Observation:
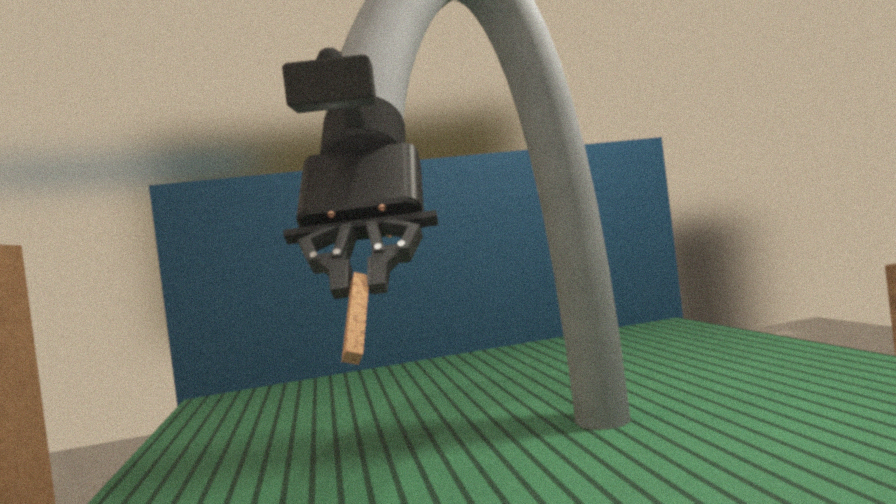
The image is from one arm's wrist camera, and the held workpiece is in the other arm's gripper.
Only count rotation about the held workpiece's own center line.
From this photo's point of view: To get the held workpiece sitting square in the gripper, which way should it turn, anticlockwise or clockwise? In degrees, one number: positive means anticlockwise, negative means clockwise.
+26
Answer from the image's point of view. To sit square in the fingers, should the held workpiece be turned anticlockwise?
Yes
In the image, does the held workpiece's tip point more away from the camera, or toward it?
Toward
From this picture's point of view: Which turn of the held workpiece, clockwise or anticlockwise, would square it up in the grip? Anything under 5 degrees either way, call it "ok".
Anticlockwise
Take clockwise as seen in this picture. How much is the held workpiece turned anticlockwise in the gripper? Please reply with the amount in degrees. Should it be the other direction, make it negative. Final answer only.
-26
